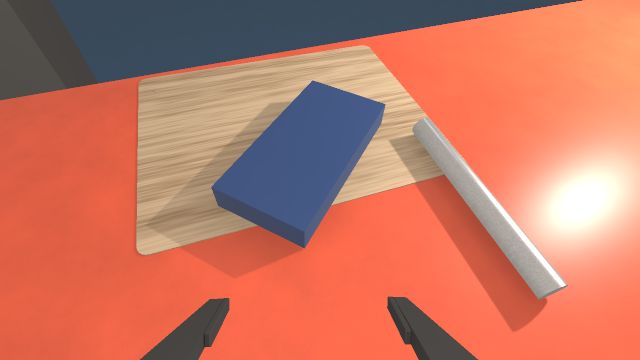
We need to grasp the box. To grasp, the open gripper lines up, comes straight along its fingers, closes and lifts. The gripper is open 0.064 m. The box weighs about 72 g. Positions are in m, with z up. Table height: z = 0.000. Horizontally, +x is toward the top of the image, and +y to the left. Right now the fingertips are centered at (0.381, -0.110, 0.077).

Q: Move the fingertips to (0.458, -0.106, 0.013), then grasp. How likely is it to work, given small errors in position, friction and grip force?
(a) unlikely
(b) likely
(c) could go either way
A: a

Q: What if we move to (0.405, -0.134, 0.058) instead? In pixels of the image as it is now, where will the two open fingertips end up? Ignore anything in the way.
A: (293, 268) and (420, 268)

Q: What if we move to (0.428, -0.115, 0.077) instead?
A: (256, 207) and (384, 207)

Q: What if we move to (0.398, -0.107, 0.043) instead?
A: (243, 292) and (365, 291)

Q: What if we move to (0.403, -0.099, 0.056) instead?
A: (224, 272) and (352, 271)

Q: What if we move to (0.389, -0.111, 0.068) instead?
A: (239, 291) and (383, 290)

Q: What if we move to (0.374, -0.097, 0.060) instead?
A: (204, 333) and (351, 331)

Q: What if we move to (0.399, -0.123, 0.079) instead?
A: (266, 260) and (411, 260)
